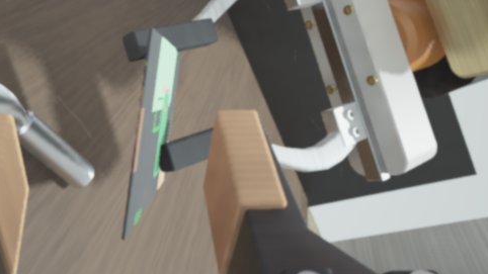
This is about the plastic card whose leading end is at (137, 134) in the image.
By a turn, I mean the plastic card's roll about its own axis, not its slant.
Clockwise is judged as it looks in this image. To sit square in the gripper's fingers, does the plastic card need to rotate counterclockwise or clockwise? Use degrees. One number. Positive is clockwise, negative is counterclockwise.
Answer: -24

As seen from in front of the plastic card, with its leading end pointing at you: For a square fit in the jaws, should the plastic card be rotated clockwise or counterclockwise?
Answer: counterclockwise
